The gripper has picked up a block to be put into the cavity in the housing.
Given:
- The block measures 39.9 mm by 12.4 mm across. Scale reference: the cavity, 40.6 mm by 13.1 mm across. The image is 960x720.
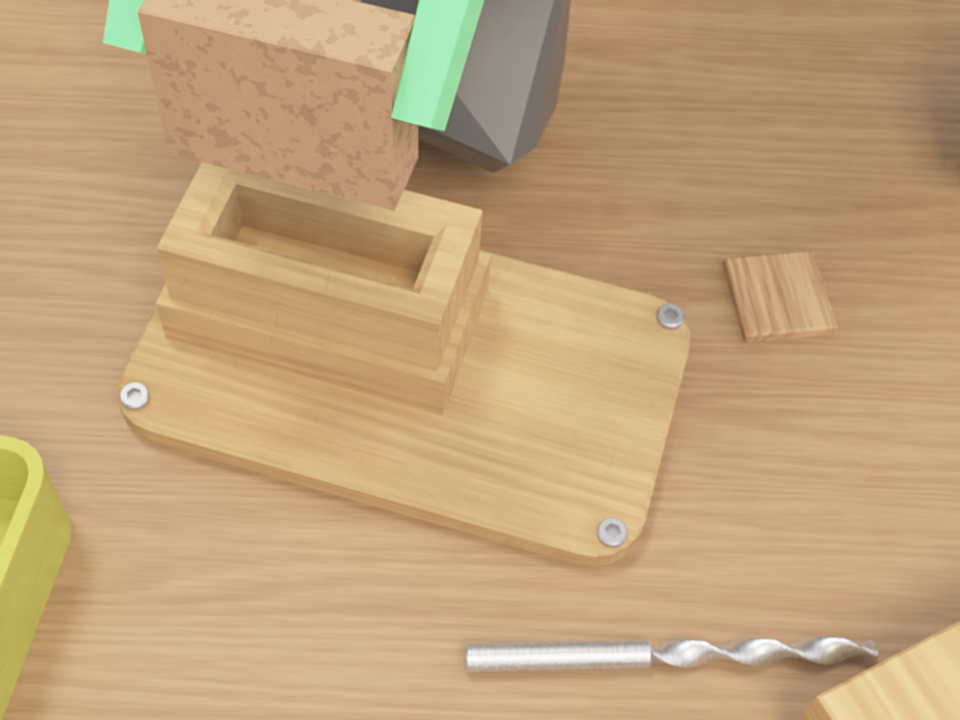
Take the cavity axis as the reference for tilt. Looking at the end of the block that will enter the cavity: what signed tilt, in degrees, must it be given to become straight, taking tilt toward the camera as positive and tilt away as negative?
-2°
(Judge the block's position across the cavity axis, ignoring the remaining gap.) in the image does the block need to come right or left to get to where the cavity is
right
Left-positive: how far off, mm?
3.7 mm
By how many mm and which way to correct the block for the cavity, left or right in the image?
3.7 mm right
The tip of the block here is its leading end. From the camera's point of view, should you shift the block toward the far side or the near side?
The far side
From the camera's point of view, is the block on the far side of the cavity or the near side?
The near side
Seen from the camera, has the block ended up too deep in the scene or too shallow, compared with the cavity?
Too shallow
